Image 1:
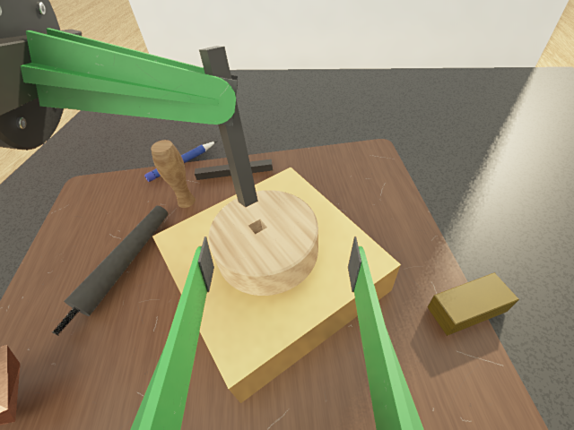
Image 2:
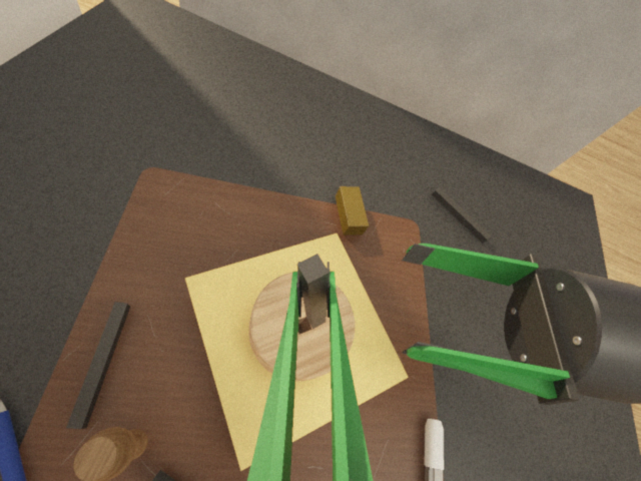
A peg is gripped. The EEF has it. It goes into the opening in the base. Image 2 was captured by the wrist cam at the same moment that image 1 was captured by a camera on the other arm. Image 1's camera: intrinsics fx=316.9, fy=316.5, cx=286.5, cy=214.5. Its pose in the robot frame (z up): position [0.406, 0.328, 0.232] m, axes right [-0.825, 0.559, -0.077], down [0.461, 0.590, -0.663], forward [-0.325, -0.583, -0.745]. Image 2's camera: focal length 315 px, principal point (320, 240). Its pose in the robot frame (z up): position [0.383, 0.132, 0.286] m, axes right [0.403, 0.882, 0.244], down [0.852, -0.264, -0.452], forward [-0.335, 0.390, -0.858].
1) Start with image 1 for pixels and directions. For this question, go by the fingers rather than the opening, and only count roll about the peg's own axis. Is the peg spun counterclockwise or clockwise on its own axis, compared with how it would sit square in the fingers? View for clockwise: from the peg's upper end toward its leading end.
Counterclockwise
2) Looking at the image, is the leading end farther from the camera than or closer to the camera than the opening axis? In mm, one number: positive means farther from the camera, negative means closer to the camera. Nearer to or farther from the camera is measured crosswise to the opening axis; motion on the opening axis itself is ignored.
-3
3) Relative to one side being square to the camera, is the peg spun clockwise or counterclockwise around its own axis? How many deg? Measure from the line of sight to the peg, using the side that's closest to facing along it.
25° counterclockwise
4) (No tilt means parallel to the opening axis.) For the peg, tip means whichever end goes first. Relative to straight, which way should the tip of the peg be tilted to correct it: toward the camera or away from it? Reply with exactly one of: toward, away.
away
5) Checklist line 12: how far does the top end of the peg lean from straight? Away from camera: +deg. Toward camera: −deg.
14°
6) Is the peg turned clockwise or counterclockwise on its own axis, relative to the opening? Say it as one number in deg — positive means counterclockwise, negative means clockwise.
5
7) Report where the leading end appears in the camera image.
(248, 201)
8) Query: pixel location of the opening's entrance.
(257, 226)
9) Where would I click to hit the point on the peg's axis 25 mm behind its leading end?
(239, 165)
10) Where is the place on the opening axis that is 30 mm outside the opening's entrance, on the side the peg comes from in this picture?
(250, 196)
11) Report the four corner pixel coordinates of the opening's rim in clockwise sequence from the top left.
(247, 225), (260, 218), (267, 227), (255, 234)
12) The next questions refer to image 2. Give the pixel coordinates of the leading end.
(315, 319)
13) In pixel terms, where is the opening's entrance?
(302, 325)
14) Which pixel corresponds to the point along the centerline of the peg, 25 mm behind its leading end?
(315, 309)
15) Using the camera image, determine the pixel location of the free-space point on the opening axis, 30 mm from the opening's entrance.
(312, 314)
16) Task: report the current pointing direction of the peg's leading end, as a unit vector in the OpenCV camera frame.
[0.00, 0.45, 0.89]
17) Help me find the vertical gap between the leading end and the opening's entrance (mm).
28
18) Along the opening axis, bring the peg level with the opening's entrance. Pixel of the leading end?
(306, 328)
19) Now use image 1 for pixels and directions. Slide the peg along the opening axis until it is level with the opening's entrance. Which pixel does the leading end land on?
(255, 230)
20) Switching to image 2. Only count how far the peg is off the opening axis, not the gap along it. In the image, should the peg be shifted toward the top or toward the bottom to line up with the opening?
Toward the top
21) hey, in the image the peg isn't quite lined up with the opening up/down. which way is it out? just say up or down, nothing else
down
